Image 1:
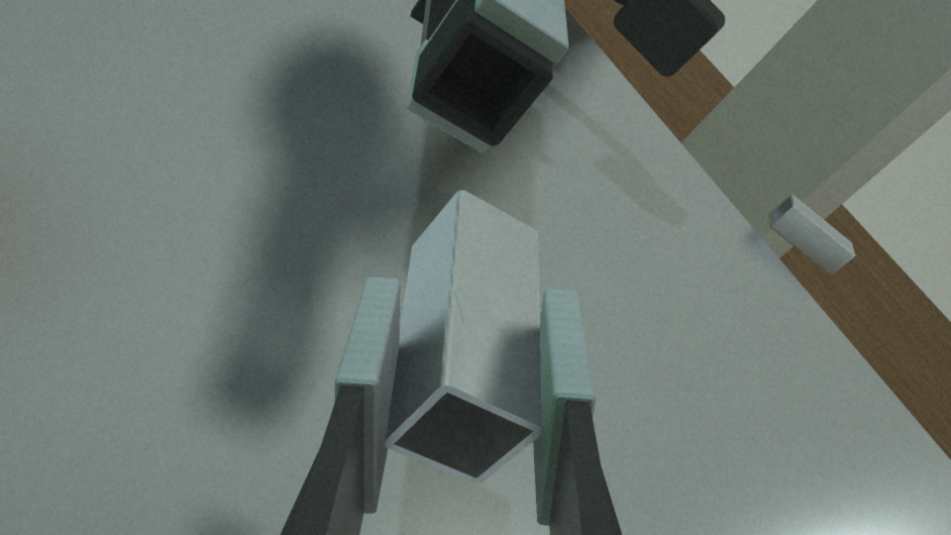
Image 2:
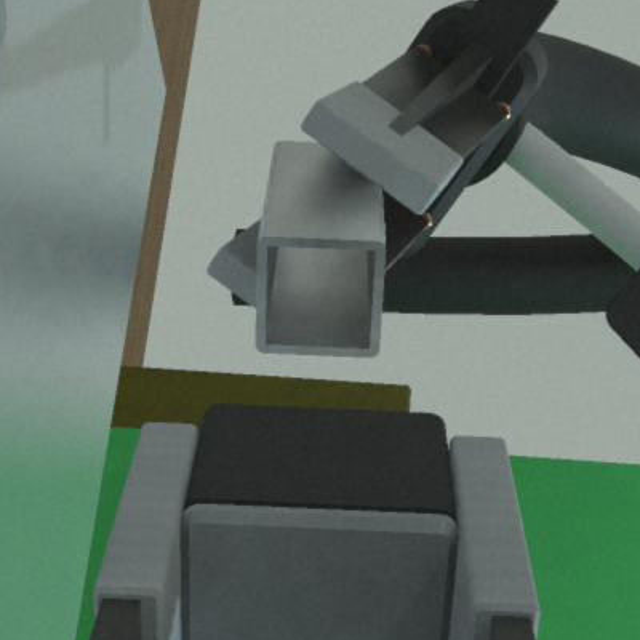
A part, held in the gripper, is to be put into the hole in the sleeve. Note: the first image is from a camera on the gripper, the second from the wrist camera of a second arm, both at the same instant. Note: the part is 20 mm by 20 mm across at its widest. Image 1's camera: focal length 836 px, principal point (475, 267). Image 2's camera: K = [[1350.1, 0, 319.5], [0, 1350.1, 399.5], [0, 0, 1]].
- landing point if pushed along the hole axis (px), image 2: (307, 497)
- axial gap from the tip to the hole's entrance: 60 mm
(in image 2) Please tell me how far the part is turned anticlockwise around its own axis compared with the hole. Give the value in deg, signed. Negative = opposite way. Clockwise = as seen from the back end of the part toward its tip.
0.0
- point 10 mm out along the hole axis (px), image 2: (322, 467)
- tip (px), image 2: (319, 298)
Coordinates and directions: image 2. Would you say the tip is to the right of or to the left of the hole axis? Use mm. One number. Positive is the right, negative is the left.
-2
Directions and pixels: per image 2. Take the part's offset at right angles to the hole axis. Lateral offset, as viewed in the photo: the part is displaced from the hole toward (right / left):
Left
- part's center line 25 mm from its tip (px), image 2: (322, 241)
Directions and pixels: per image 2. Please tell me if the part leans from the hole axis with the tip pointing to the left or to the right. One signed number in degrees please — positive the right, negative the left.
0.1
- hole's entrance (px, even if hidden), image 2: (320, 509)
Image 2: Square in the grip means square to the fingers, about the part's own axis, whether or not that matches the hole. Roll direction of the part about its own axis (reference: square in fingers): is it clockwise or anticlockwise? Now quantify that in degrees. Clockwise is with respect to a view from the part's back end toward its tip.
30.7° clockwise
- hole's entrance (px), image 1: (481, 87)
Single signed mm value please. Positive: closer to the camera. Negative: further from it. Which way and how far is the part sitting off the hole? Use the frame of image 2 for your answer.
2
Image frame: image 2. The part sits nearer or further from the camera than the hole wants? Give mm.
Nearer, 2 mm.
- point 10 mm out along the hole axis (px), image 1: (480, 107)
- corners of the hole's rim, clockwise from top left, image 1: (470, 36), (536, 78), (491, 133), (427, 95)
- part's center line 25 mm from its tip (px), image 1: (469, 327)
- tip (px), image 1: (474, 241)
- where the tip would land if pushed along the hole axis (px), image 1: (483, 95)
